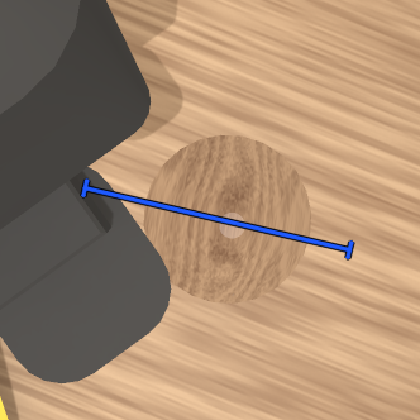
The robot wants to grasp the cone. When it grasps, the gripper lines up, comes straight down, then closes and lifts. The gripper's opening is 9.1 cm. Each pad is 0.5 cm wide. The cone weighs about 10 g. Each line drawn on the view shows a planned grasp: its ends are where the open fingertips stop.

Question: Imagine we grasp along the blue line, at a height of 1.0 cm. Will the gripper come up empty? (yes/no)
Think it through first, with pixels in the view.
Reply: Open fingertips: [85, 188] and [349, 250]
Way in: clear.
The fingers overlap it by 0.5 cm from their tips.
They meet a corner or a slope.
That's too steep for friction to hold.
Answer: yes
